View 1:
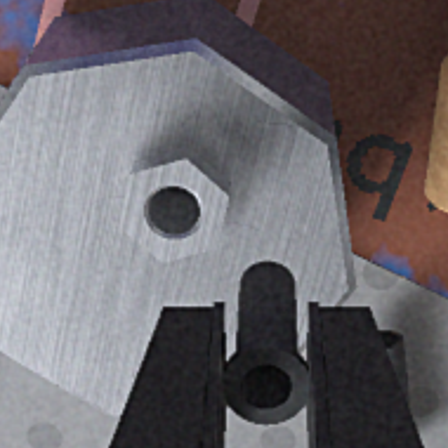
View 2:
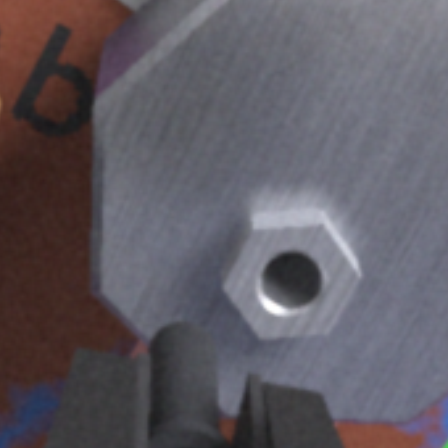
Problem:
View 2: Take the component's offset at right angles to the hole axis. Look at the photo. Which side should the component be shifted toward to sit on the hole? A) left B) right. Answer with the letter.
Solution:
B

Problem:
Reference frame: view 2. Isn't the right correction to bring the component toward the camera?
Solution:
No

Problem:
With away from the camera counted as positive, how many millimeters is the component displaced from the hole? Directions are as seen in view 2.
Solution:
-4.4 mm
